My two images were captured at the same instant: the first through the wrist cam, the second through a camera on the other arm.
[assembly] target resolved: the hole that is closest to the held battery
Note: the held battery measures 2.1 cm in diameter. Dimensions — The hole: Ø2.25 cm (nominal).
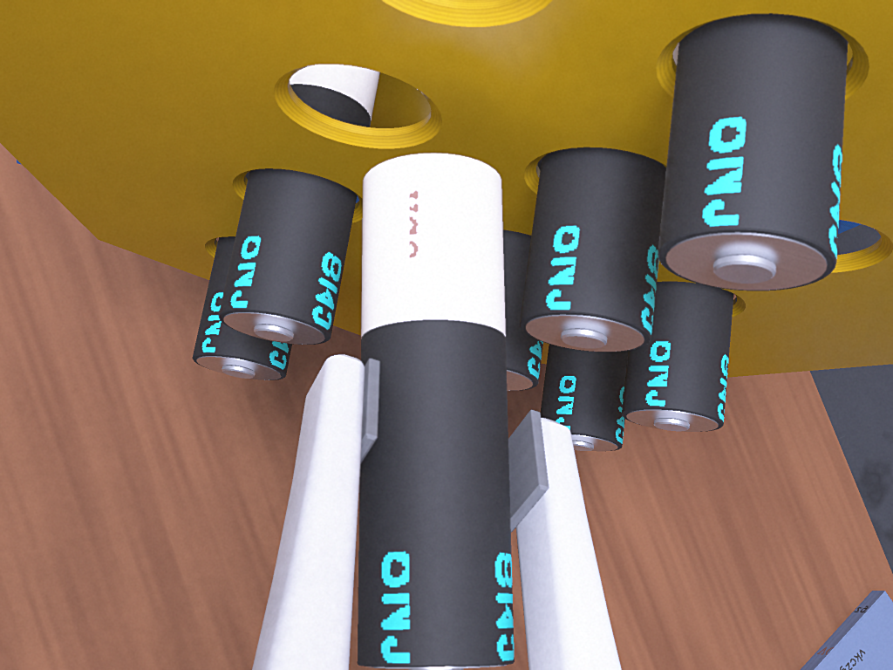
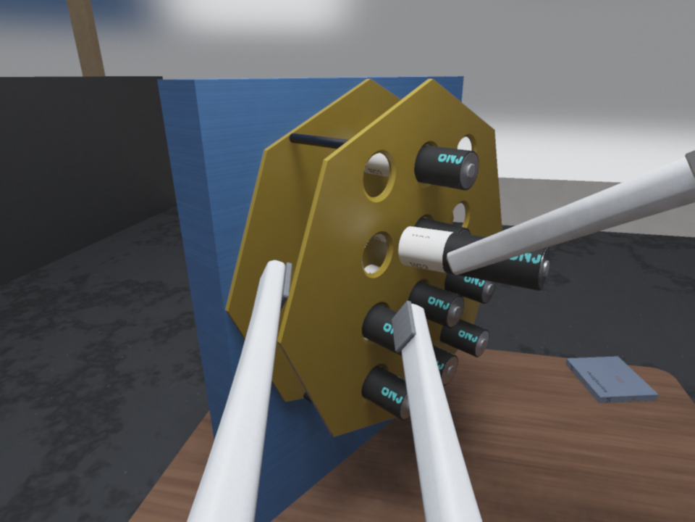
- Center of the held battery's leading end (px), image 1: (432, 181)
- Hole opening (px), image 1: (358, 109)
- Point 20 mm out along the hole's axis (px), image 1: (335, 229)
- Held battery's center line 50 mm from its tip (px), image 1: (434, 514)
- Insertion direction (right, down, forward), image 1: [0.15, -0.95, 0.26]
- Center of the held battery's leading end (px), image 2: (407, 245)
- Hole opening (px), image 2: (378, 254)
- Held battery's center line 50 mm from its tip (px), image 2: (500, 261)
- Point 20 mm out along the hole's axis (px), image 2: (408, 264)
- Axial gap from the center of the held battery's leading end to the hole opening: 10 mm
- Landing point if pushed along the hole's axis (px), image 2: (392, 241)
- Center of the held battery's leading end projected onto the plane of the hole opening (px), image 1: (442, 121)
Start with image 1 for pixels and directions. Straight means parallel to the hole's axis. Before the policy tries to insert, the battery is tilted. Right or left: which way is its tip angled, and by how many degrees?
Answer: Left, 9 degrees
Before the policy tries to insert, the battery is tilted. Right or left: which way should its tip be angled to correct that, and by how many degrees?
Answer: Right, 9 degrees
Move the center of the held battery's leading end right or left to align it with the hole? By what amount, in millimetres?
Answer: Left, 13 mm
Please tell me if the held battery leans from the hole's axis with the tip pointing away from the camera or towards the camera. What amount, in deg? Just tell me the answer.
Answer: Away, 1°
